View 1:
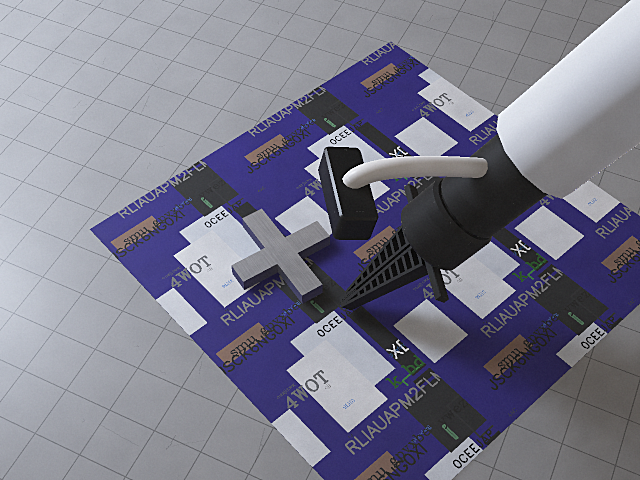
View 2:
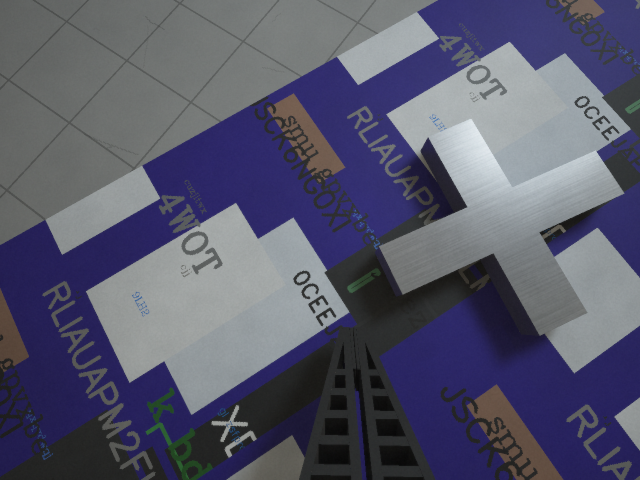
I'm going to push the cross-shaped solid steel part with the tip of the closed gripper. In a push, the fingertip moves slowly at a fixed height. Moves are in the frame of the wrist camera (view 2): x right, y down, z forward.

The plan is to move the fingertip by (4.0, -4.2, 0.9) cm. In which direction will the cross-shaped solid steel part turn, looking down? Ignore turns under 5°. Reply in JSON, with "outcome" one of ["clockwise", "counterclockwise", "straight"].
{"outcome": "clockwise"}
